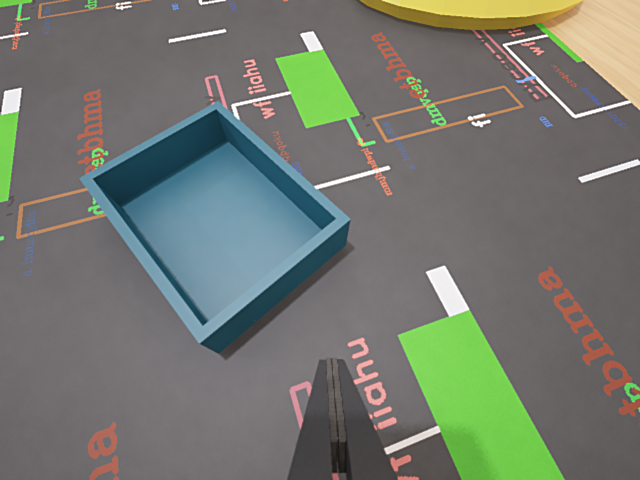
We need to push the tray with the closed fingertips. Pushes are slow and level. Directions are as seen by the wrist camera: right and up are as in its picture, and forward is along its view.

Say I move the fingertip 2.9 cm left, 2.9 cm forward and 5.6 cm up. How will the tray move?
It slides, and turns counterclockwise by about 15° (seen from above).
